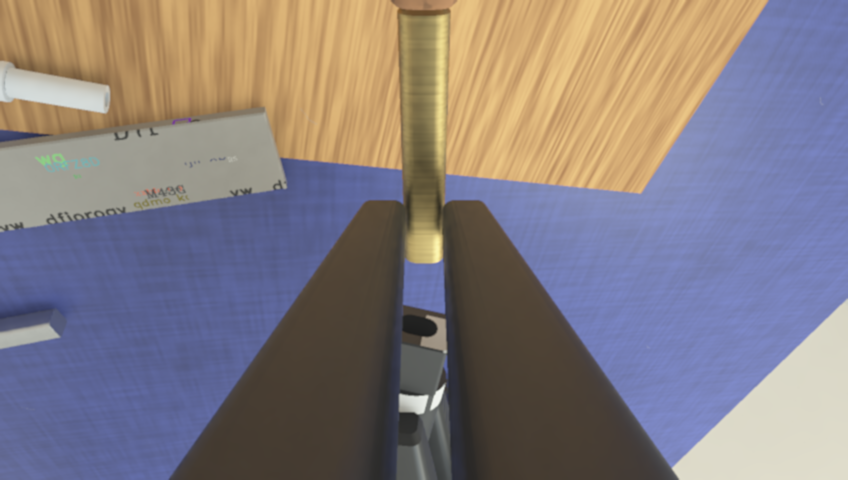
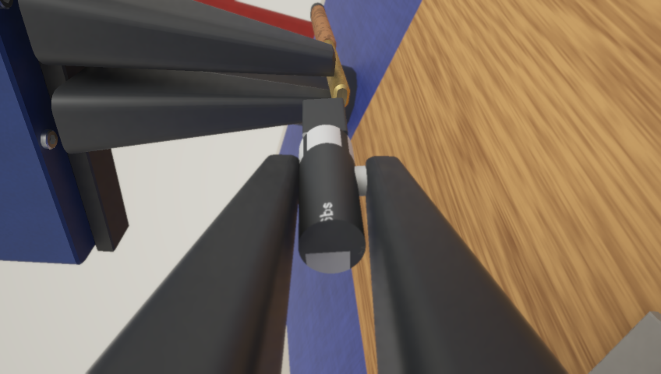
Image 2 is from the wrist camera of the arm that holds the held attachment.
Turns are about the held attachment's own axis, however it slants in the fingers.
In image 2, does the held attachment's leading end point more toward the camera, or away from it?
Away

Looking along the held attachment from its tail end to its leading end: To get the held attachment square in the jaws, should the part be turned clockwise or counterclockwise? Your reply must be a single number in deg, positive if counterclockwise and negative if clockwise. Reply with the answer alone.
-2
